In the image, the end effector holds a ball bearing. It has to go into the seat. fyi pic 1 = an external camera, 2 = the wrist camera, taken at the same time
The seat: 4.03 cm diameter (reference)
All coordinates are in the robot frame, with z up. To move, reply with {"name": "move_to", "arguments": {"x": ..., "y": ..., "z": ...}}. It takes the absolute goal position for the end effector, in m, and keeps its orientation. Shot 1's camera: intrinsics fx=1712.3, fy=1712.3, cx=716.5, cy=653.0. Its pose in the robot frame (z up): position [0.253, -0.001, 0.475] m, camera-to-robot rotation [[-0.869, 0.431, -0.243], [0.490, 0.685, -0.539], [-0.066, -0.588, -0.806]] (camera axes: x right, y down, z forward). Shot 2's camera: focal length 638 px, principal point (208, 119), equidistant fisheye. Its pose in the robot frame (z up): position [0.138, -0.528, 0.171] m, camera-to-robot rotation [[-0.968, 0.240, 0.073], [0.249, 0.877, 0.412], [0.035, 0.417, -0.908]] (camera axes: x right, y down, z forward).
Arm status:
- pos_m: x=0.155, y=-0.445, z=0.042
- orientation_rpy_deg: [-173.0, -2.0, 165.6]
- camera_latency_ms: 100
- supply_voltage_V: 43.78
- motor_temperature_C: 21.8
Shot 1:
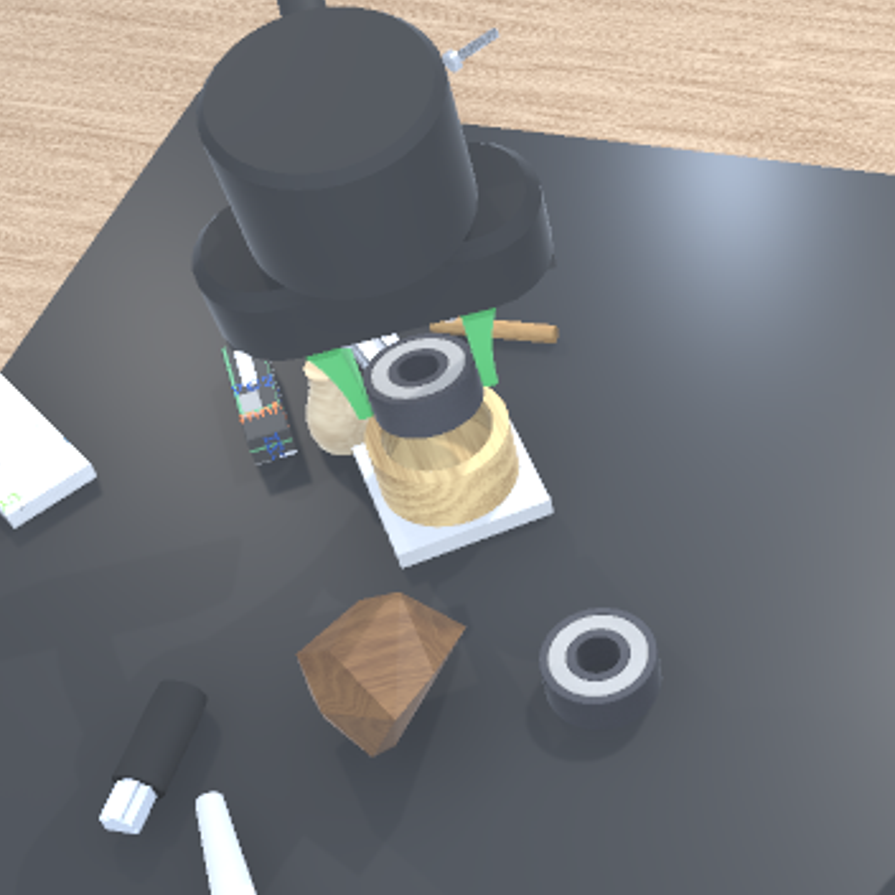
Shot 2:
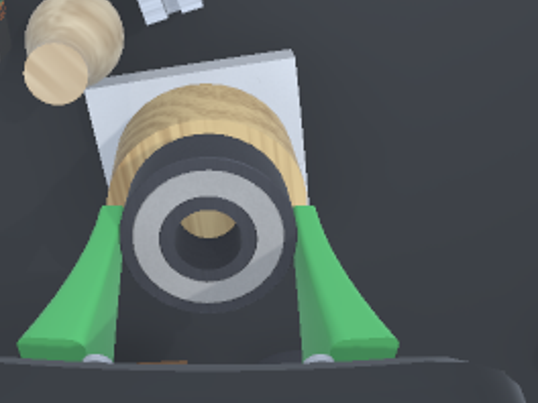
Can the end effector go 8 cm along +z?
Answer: {"name": "move_to", "arguments": {"x": 0.155, "y": -0.445, "z": 0.122}}
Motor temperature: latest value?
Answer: 21.8 C
